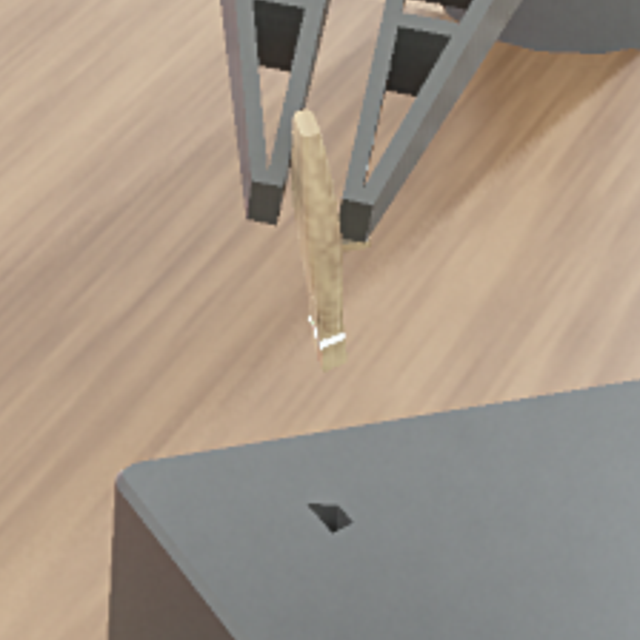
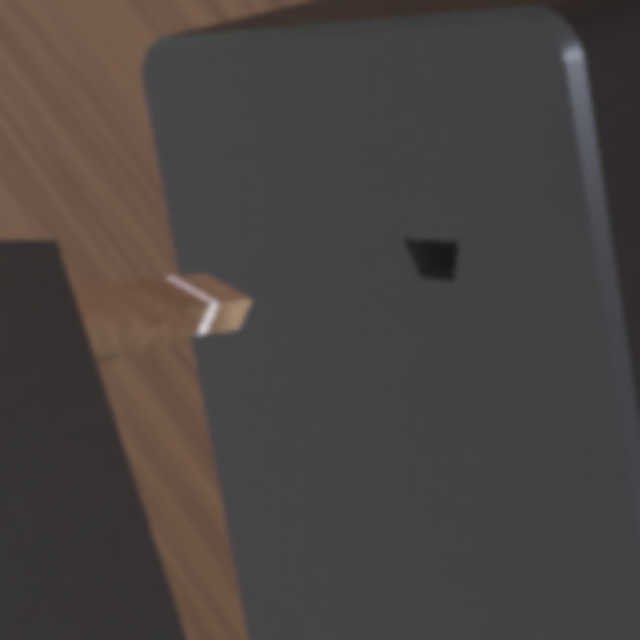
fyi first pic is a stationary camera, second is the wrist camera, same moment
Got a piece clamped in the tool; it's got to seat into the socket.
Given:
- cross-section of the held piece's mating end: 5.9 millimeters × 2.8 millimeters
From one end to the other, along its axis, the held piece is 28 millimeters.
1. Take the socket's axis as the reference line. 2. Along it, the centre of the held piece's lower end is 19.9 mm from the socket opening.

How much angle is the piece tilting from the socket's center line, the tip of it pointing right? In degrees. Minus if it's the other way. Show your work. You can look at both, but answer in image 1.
Tip at (331, 356)
20 mm back along its center line: (313, 190)
If it were straight, that would be at (346, 183)
The difference has a component of 31.5 px left
At about 9.94 px/mm, that's 31.5 / 9.94 = 3.2 mm
Its rear end leans asin(3.2 / 20) = 9° that way, so its tip points right
So: 9
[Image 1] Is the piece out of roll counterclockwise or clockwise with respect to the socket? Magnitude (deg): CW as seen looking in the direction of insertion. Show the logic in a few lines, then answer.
Across its tip, its midline runs from (318, 358) to (344, 354)
Matched to the socket, that would run from (319, 360) to (343, 352)
So it's rolled about 15° clockwise
So: clockwise, 15 degrees
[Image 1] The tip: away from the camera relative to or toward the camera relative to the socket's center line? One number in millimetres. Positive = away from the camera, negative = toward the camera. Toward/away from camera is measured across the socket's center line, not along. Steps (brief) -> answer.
Image 1: tip at (331, 356), socket at (332, 516)
Image 2: tip at (228, 303), socket at (433, 259)
Let g be the gap along the axis, d the offset away from image 1's camera, and s the offset to the right in image 1
s ≈ -1.6 mm
In image 1 it looks 16.7 mm out along the axis: 0.86 g + 0.51 d = 16.7
In image 2 it looks 15.1 mm out along the axis: 0.77 g - 0.46 d + 0.43 s = 15.1
Solving: g = 20.0 mm, d = -0.9 mm
So: -0.9
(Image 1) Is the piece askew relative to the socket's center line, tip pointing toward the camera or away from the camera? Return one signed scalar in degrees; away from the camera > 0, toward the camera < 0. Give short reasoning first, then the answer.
If it were straight, the piece would be seen about 62° from end-on
It's seen about 58° from end-on
Its rear end leans 62 - 58 = 4° toward the camera, so its tip points away from the camera
So: 4
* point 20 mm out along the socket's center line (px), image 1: (347, 353)
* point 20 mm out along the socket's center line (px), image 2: (231, 328)
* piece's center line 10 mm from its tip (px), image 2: (113, 316)
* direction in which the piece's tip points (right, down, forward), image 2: [0.87, -0.07, 0.48]
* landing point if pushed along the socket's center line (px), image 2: (429, 237)
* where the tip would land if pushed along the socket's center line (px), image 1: (316, 518)
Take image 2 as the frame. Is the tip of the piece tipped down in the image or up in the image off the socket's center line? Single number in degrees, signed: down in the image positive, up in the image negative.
10
